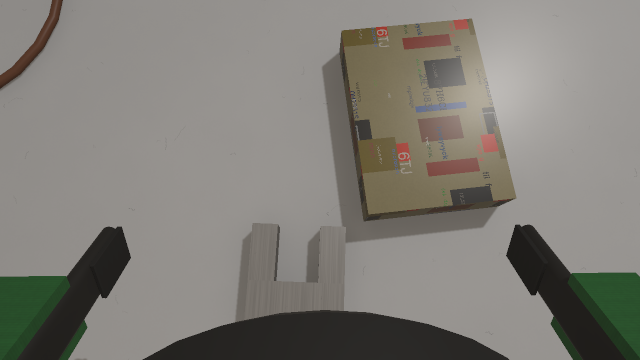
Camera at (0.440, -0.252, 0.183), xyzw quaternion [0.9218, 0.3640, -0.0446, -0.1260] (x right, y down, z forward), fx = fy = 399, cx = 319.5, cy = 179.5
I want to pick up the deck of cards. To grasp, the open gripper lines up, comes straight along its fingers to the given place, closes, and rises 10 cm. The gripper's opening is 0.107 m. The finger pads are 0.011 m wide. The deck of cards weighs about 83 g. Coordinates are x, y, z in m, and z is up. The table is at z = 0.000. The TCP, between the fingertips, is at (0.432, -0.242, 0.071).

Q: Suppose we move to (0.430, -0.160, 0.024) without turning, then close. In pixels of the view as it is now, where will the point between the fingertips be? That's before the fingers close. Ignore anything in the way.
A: (443, 112)

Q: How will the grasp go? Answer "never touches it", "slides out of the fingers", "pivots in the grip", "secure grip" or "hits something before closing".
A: never touches it

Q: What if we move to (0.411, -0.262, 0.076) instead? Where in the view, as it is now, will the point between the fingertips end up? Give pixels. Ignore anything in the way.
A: (211, 242)

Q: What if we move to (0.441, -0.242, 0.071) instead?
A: (344, 264)

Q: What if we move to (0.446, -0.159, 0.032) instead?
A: (481, 127)

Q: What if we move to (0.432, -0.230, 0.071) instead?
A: (349, 208)

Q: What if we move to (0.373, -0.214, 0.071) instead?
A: (244, 50)

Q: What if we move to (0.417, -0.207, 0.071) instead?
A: (363, 120)

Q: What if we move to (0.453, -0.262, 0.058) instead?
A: (324, 345)

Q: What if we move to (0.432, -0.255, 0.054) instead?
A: (291, 277)
